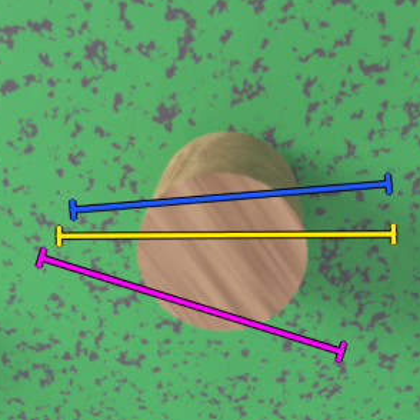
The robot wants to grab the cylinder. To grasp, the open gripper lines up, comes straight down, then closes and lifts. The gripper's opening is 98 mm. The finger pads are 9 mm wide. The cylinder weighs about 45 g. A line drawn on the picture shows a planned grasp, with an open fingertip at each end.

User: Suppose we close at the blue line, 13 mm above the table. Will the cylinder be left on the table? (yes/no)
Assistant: no
